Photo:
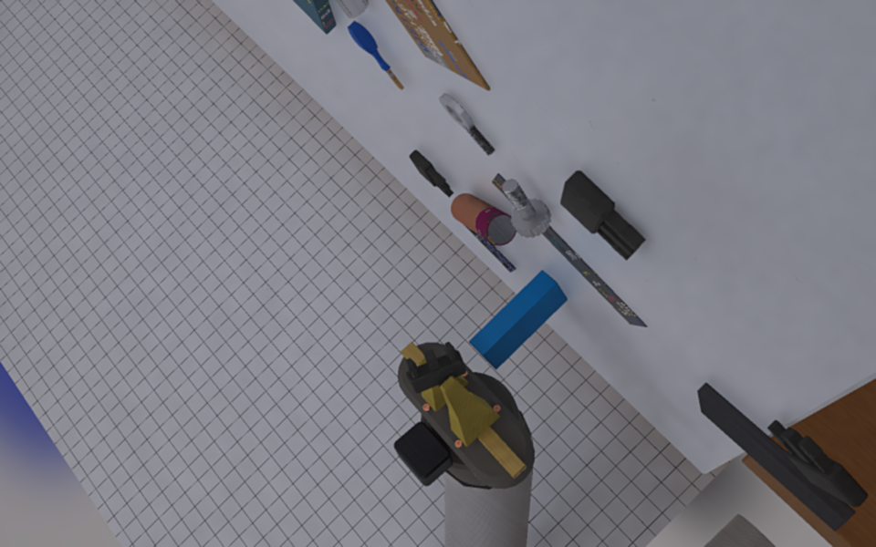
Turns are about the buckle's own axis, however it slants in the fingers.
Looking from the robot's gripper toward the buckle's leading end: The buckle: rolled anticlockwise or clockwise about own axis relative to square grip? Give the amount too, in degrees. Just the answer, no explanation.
19° anticlockwise
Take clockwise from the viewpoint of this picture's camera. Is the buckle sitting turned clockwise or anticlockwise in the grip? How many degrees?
19° clockwise
